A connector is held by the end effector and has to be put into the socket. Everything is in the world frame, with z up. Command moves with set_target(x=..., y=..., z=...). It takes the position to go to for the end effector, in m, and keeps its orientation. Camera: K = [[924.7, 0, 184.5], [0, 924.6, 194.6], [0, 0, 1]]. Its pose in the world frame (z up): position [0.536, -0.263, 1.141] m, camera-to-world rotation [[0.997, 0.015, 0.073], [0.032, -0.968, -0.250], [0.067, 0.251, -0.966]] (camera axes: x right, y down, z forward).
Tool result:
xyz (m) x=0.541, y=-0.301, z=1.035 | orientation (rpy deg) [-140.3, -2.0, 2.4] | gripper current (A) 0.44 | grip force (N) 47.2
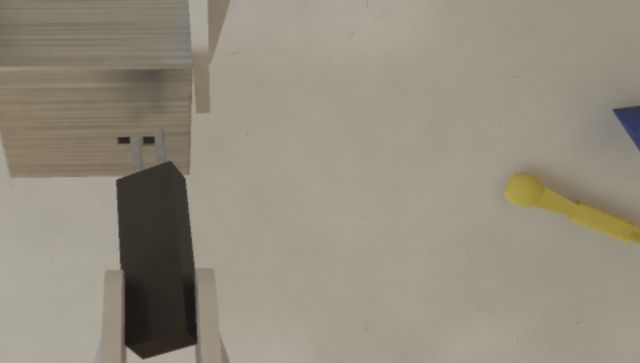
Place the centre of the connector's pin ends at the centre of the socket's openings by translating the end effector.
set_target(x=0.540, y=-0.303, z=1.031)
